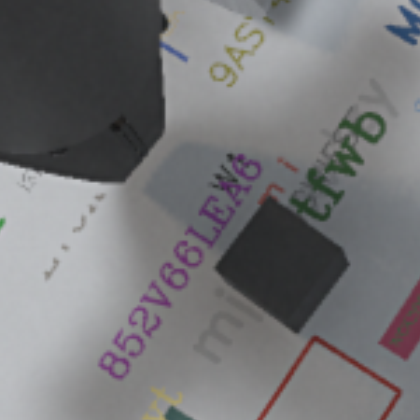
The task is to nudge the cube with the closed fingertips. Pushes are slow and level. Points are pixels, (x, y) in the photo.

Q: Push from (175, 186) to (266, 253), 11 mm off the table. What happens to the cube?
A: It slides along with almost no turn.
